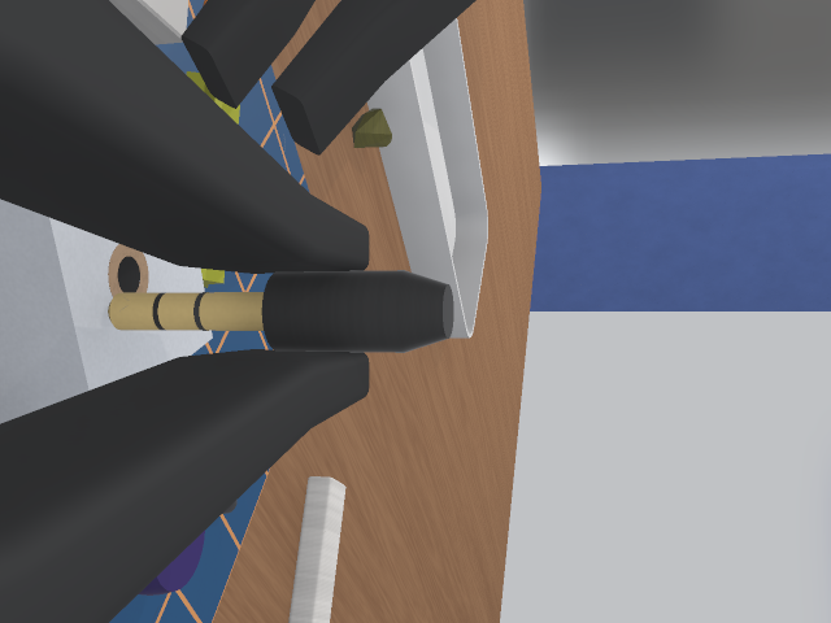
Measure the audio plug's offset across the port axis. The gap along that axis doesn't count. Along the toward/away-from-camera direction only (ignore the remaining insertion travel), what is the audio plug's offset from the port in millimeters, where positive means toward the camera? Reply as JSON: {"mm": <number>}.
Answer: {"mm": 6}

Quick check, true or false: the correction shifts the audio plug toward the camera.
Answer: False

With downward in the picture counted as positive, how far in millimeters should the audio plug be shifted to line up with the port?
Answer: -6 mm
